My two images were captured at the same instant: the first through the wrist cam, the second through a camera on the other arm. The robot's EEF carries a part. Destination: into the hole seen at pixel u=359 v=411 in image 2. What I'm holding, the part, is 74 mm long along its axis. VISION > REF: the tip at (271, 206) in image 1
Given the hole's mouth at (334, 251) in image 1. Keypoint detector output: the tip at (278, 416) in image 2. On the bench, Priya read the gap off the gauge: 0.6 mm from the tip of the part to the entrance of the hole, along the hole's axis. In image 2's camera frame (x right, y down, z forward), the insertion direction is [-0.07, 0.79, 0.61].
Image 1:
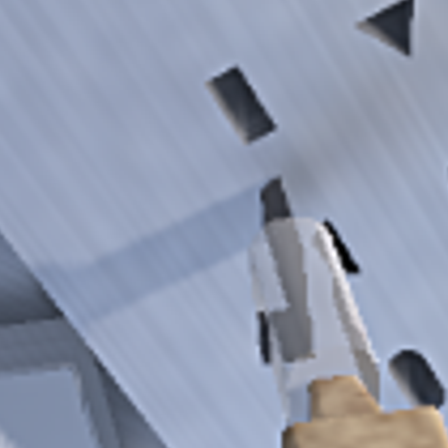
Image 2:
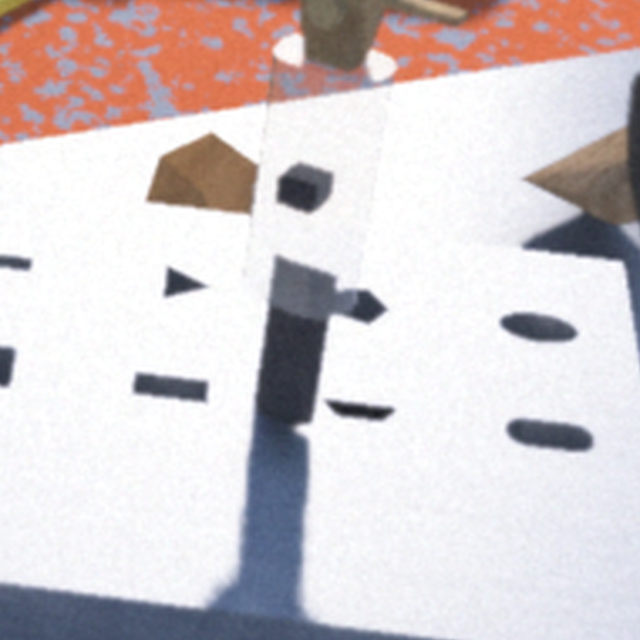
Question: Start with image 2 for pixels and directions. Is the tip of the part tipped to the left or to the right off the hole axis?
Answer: right
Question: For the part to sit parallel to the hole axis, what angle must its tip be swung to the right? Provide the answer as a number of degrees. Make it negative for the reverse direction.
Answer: -2
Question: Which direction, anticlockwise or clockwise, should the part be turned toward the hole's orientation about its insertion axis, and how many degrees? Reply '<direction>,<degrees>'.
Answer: anticlockwise,27
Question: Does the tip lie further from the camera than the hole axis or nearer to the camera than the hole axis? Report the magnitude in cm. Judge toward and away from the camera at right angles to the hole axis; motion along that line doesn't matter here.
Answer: 0.42 cm nearer
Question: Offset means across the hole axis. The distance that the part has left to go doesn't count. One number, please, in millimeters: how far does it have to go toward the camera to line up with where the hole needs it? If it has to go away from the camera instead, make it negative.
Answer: -4.2 mm
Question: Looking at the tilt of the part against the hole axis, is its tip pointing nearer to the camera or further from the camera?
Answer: nearer
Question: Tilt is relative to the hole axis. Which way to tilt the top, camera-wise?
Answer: Toward the camera.
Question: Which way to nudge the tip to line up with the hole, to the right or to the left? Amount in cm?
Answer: 0.85 cm right
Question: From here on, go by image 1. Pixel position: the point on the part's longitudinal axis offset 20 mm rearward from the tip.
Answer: (297, 288)
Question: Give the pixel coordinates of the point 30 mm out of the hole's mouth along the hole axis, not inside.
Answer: (338, 407)
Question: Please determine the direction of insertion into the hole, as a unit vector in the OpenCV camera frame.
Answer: [0.02, -0.66, 0.75]
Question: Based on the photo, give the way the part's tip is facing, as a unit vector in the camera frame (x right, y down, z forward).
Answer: [-0.13, -0.58, 0.80]
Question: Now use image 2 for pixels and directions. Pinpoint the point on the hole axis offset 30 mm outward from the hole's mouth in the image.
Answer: (405, 197)
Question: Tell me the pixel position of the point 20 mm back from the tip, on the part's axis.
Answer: (303, 257)
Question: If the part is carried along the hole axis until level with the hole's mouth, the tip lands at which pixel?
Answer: (278, 420)
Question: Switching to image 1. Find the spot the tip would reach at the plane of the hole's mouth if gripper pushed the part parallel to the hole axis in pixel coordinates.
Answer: (271, 204)
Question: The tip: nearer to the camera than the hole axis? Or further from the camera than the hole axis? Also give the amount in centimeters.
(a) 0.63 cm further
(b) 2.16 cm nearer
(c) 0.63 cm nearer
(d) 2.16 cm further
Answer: c
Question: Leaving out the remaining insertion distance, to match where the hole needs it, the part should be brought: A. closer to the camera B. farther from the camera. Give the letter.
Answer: B
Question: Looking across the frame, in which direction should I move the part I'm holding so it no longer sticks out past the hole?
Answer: To the right.
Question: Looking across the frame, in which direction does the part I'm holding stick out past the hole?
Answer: To the left.
